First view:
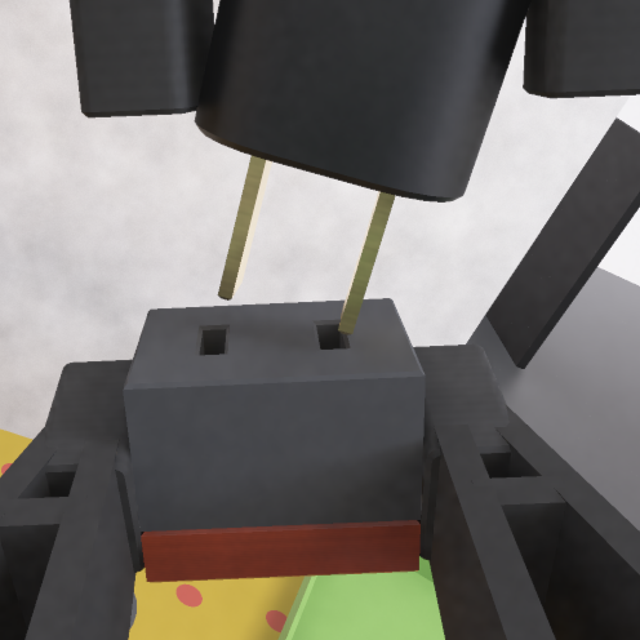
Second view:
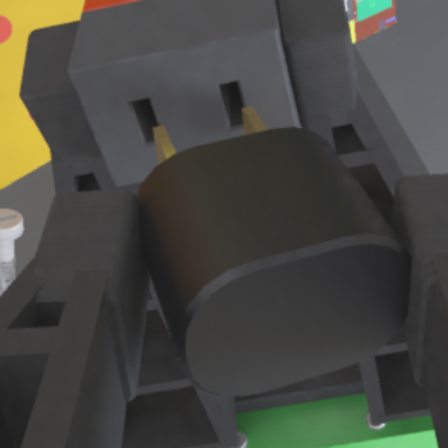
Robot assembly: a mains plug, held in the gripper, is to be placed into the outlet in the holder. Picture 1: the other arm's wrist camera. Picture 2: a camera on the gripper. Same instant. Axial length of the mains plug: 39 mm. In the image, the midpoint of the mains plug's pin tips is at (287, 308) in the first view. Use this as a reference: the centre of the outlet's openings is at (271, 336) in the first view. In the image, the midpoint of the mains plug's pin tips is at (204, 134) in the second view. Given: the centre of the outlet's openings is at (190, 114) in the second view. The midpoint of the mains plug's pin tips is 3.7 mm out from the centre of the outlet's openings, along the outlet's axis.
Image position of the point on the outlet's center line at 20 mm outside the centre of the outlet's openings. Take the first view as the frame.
(263, 149)
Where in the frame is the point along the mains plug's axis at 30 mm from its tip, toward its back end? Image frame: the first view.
(370, 8)
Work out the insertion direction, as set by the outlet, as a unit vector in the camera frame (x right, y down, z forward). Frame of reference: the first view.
[0.05, 0.92, 0.40]
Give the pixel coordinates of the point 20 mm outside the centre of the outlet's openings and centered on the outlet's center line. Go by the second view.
(186, 206)
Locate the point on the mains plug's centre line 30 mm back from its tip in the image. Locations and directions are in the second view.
(275, 270)
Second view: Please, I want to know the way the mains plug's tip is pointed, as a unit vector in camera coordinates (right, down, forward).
[-0.33, -0.55, 0.77]
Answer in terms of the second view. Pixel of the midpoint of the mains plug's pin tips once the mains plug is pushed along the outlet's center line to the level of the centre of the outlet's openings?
(204, 119)
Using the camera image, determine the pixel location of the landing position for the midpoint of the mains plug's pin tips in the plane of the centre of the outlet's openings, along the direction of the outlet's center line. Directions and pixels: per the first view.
(288, 340)
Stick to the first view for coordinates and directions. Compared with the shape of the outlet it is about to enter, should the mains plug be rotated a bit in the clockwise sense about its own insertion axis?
No
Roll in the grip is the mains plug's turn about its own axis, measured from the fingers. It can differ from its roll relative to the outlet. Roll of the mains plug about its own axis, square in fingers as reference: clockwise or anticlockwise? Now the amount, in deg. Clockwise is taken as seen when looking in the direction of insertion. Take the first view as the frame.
0°
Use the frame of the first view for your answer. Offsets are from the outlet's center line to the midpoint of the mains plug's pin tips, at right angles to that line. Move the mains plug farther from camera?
Yes
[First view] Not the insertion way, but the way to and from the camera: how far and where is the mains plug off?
1.3 mm too close to the camera
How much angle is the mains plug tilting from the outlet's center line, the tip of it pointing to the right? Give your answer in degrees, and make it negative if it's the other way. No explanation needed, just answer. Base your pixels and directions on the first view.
-17
